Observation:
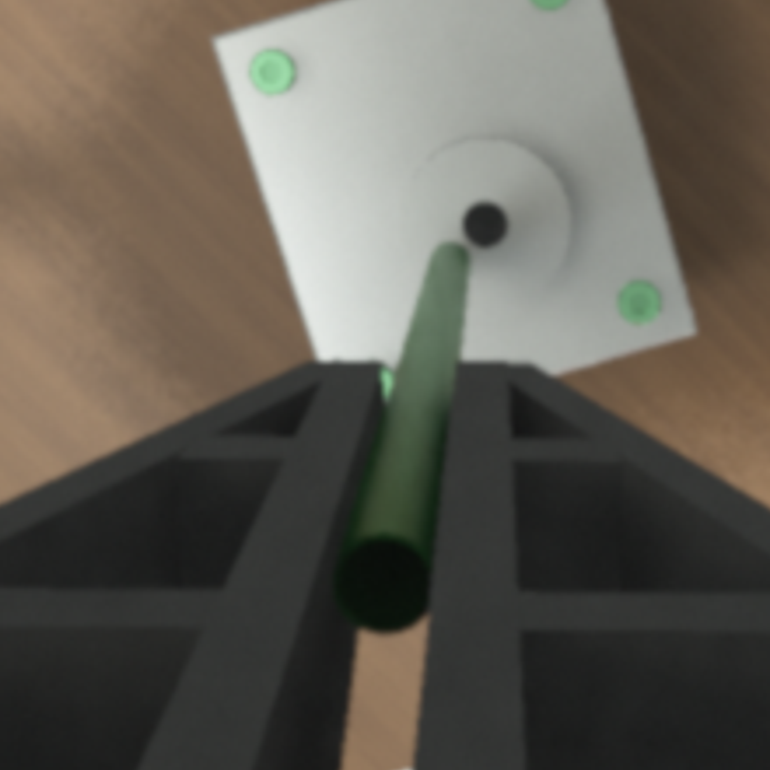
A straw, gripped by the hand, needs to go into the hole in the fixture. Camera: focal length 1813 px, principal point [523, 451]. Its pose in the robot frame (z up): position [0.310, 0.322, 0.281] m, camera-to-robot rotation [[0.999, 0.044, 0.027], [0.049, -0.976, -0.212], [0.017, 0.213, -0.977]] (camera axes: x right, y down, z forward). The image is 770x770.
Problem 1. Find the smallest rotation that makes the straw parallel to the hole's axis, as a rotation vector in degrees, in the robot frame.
[0, 0, 0]
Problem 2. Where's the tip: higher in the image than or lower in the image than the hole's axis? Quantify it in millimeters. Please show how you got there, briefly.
Tip at [450, 261], hole at [485, 224]
Gap along the axis ≈ 6.8 mm
Pushed straight in, it lands at [451, 255]
Its miss has a component of 30.5 px toward the bottom of the picture
Scale that way ≈ 8.92 px/mm
Offset = 30.5 / 8.92 = 3.4 mm
So: lower, 3.4 mm
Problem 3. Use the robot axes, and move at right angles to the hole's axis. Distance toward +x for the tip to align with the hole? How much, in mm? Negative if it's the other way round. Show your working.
Move to the right ≈ 3.8 mm, along [1.00, 0.05, 0.00]
Move toward the bottom of the picture ≈ -3.4 mm, along [0.05, -1.00, 0.00]
x: 3.8 × 1.0 + -3.4 × 0.05 = 3.6 mm
So: +3.6
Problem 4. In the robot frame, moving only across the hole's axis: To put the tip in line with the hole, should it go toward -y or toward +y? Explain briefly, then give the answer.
Move to the right ≈ 3.8 mm, along [1.00, 0.05, 0.00]
Move toward the bottom of the picture ≈ -3.4 mm, along [0.05, -1.00, 0.00]
y: 3.8 × 0.05 + -3.4 × -1.0 = 3.6 mm
So: +y
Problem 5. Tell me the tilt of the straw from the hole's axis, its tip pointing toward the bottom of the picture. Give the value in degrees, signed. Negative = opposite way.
0
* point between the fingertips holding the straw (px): [420, 397]
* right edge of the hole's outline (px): [508, 224]
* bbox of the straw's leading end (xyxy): [429, 241, 471, 282]
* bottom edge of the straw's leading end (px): [450, 282]
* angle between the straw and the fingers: 8°
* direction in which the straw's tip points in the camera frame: [-0.02, -0.21, 0.98]
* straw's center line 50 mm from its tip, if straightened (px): [436, 329]
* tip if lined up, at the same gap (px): [485, 230]
